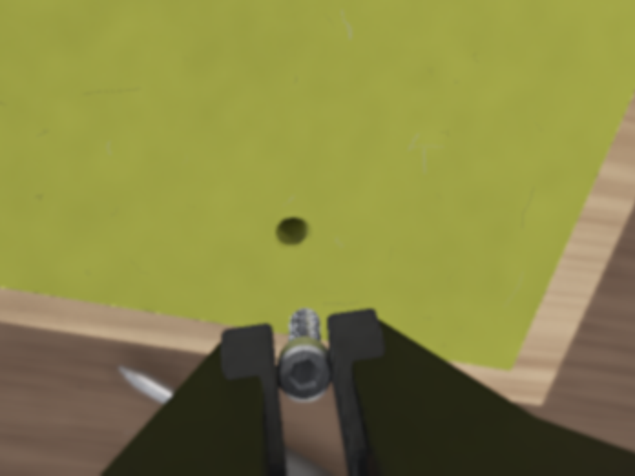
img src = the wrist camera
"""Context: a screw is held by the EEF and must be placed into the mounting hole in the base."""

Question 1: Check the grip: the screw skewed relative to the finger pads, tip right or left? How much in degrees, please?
4° right
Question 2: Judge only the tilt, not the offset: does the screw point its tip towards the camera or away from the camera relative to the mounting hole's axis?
Away
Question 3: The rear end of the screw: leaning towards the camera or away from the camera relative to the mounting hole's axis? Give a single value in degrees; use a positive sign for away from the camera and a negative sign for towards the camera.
-21
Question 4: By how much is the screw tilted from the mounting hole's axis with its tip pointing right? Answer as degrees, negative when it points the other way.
3
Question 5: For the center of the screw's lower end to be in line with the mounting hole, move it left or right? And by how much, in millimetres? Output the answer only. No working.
0 mm
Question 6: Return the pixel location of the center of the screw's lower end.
(304, 322)
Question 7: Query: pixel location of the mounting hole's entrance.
(292, 233)
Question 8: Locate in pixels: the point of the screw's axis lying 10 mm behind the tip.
(304, 348)
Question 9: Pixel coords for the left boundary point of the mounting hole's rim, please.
(276, 236)
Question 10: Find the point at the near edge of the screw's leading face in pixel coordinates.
(302, 307)
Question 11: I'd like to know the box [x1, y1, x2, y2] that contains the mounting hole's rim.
[276, 218, 308, 247]
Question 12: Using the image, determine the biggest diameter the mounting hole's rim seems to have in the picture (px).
33
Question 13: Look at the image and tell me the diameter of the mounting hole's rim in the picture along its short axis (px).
28
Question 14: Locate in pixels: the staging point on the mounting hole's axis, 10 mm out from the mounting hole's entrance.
(298, 271)
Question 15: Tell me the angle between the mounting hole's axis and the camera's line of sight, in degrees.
33
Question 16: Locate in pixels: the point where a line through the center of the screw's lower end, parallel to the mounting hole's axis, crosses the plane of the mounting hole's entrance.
(291, 232)
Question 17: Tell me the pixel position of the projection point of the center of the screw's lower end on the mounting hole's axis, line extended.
(305, 323)
